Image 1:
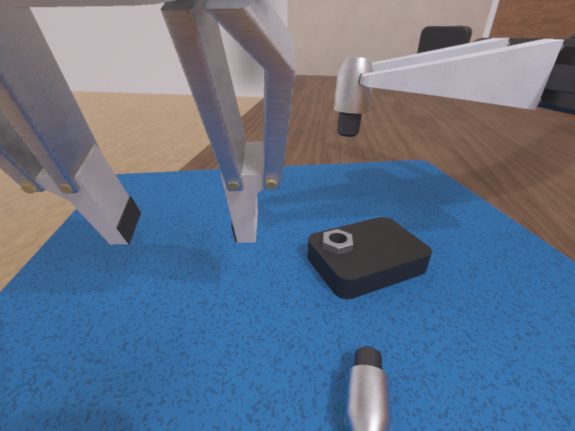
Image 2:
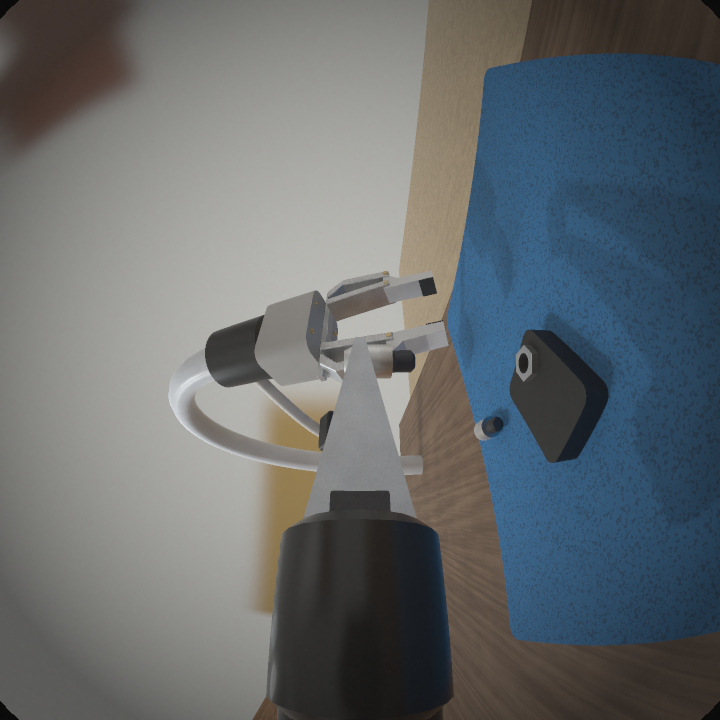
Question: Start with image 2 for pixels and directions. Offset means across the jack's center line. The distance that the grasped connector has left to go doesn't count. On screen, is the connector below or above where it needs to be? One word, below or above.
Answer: above
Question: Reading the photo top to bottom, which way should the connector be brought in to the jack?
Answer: Toward the bottom
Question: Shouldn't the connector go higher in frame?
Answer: No
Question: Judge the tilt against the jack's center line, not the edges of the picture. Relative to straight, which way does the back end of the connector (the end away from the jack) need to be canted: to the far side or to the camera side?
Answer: Far side
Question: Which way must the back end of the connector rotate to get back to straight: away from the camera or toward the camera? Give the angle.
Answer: Away from the camera, 4°
